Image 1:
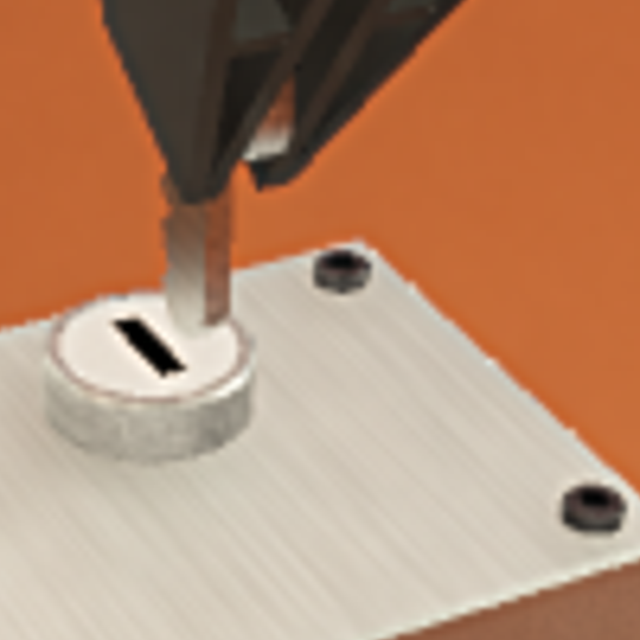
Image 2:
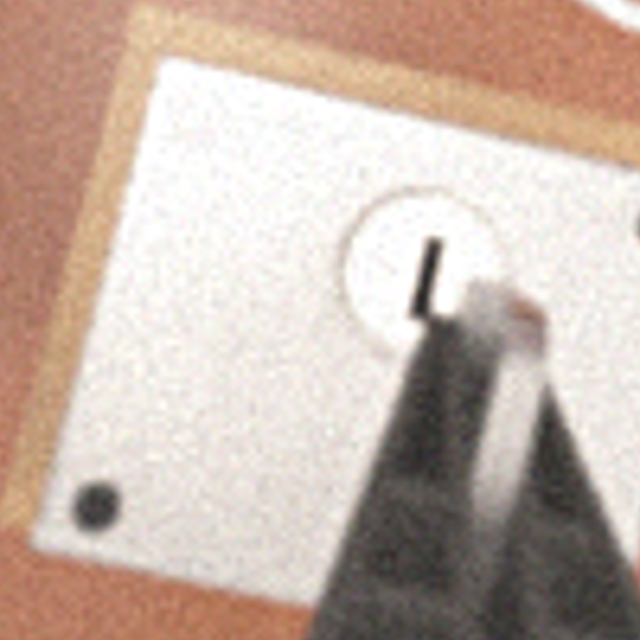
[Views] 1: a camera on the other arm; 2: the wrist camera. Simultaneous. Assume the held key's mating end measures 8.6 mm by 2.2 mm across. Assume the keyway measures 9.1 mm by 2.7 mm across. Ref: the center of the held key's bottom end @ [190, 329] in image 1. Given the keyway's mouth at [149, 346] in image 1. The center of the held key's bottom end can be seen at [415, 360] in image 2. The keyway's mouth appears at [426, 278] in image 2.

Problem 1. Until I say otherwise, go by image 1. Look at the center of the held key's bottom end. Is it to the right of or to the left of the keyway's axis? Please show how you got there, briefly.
Tip at [190, 329], keyway at [149, 346]
Gap along the axis ≈ 5.8 mm
Pushed straight in, it lands at [188, 391]
Its miss has a component of 40.7 px right
Scale that way ≈ 12.42 px/mm
Offset = 40.7 / 12.42 = 3.3 mm
Answer: right

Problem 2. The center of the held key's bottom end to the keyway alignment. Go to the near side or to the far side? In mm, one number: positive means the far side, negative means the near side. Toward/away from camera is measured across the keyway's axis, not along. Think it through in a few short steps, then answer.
Tip at [190, 329], keyway at [149, 346]
Gap along the axis ≈ 5.8 mm
Pushed straight in, it lands at [188, 391]
Its miss has a component of 43.5 px to the near side
Scale that way ≈ 6.85 px/mm
Offset = 43.5 / 6.85 = 6.4 mm
Answer: 6.4

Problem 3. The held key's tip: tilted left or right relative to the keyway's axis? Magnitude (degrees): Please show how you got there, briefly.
Tip at [190, 329]
10 mm back along its center line: [194, 220]
If it were straight, that would be at [194, 220]
The difference has a component of 0.0 px right
At about 13.05 px/mm, that's 0.0 / 13.05 = 0.0 mm
Its back end leans asin(0.0 / 10) = 0° that way
Answer: 0°
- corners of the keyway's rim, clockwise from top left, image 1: [109, 322], [138, 315], [189, 370], [159, 378]
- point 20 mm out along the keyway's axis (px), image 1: [154, 130]
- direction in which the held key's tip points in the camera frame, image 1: [-0.03, 0.83, 0.56]
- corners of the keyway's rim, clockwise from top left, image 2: [424, 230], [449, 236], [428, 326], [403, 320]
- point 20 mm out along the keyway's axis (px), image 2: [456, 311]
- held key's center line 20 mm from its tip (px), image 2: [446, 407]
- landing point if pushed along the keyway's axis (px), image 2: [408, 349]

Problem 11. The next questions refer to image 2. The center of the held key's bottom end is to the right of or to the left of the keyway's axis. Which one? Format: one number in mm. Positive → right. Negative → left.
-1.8

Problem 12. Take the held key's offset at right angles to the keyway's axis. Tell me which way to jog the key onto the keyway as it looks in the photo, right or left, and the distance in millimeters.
Right, 1.8 millimeters
